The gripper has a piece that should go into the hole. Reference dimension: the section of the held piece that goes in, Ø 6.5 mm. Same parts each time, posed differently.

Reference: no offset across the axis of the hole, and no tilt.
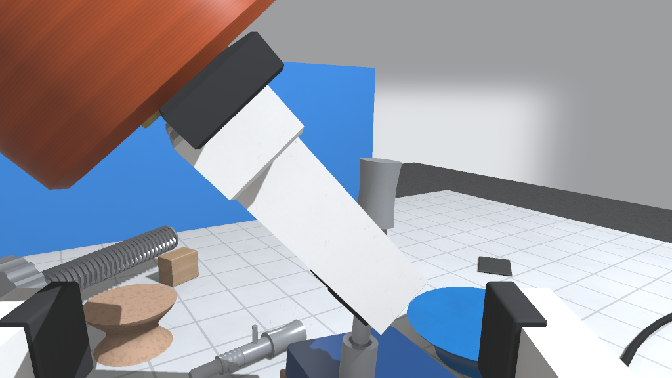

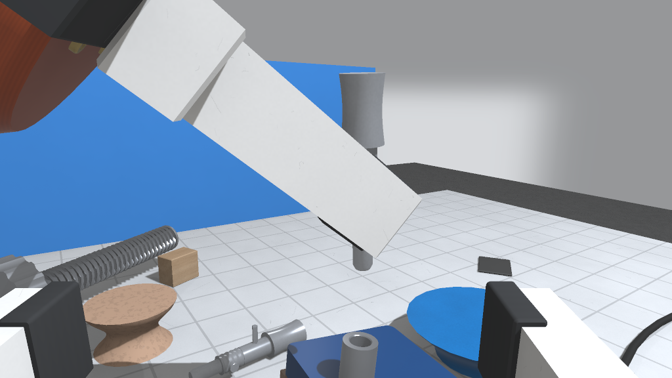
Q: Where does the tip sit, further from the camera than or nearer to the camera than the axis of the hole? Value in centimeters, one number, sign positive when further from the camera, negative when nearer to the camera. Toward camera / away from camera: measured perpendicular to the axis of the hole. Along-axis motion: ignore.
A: -0.09
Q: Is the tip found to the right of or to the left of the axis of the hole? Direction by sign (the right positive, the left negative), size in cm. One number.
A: -0.20
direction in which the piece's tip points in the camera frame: [0.02, 0.96, 0.29]
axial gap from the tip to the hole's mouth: 2.61 cm

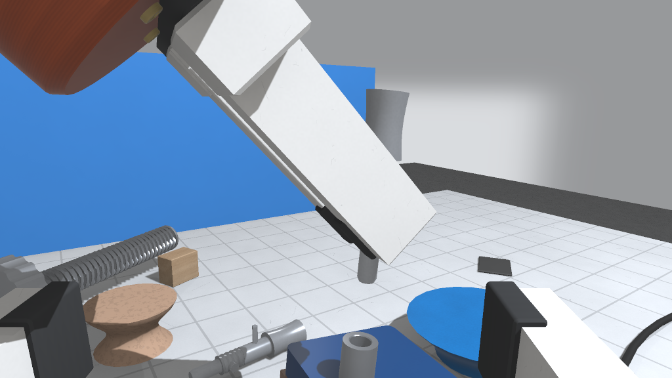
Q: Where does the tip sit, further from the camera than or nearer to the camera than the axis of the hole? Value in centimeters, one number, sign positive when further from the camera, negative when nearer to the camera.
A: -0.02
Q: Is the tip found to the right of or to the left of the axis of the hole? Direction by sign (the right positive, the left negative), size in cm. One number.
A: -0.03
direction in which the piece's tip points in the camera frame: [-0.09, 0.98, 0.17]
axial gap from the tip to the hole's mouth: 2.14 cm
